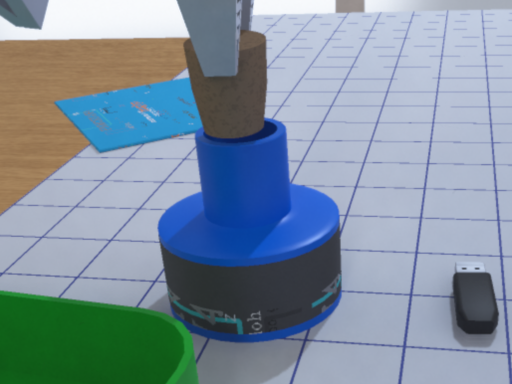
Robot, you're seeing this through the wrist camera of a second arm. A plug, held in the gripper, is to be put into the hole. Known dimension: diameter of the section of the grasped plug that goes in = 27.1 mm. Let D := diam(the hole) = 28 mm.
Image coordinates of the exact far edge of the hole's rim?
x=239, y=119

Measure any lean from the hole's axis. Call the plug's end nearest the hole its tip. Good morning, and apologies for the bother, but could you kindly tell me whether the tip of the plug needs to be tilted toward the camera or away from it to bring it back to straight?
Toward

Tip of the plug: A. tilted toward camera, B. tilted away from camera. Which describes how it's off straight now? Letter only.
B

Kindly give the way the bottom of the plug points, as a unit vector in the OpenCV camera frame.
[0.05, 0.84, 0.54]

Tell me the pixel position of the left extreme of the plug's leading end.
x=203, y=129

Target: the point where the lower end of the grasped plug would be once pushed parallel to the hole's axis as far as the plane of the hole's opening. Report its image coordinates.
x=234, y=134

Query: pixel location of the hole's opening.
x=240, y=130

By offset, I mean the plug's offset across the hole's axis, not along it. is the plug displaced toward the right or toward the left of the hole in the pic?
toward the left

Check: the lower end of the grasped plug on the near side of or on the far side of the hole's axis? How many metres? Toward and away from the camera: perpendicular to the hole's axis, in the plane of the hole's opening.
Near side, 0.004 m

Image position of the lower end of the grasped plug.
x=233, y=126

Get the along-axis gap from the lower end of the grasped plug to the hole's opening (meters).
0.003 m

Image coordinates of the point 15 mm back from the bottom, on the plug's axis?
x=229, y=87

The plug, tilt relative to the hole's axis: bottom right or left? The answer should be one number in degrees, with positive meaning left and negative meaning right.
0

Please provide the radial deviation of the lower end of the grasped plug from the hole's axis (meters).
0.004 m

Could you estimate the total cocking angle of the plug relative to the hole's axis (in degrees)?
3°
